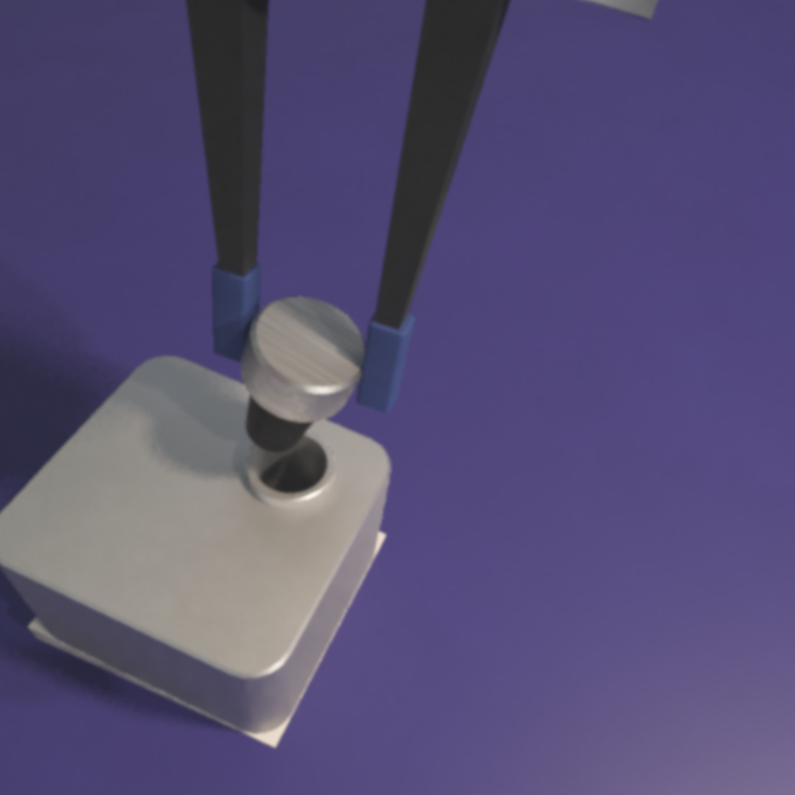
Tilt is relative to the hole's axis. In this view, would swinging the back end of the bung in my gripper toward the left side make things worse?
No
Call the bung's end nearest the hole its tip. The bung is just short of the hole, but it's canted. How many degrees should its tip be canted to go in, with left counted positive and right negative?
-14°
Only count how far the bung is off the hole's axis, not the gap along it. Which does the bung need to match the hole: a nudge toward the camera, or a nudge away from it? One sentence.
It needs a nudge toward the camera.
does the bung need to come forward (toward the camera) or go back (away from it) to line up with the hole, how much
forward, 6.4 mm
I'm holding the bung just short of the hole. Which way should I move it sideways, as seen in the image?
Right.
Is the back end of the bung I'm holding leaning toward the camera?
Yes.
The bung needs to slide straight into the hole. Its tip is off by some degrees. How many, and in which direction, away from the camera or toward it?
6 degrees, away from the camera.
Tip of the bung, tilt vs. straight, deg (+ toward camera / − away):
-6°
